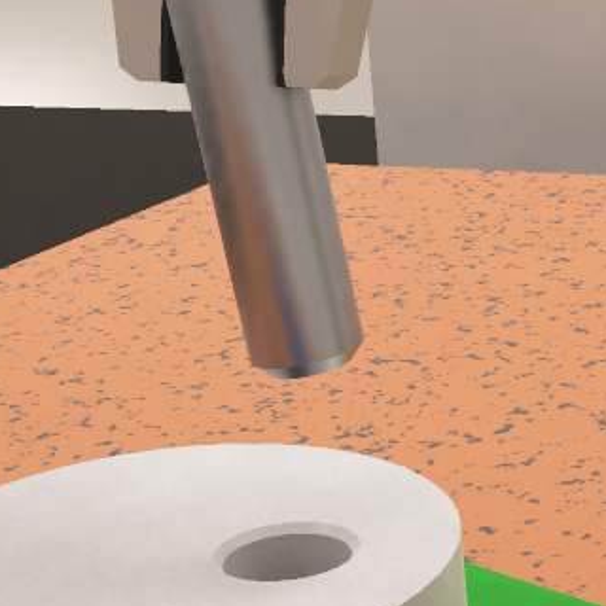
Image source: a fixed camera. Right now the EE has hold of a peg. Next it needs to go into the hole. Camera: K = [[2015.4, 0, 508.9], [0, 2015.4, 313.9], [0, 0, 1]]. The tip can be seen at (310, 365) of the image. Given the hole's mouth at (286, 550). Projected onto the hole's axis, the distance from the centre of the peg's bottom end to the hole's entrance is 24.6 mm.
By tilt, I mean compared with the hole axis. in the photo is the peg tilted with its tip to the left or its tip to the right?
right

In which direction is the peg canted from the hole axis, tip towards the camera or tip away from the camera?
Towards

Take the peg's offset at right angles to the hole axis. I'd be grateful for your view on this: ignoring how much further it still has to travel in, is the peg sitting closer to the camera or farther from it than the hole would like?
closer

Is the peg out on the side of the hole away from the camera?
No

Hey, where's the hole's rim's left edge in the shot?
(221, 557)

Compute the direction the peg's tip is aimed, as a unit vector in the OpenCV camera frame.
[0.19, 0.95, 0.23]

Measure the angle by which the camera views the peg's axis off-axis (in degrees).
76°

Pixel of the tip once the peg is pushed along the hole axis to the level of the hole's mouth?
(328, 549)
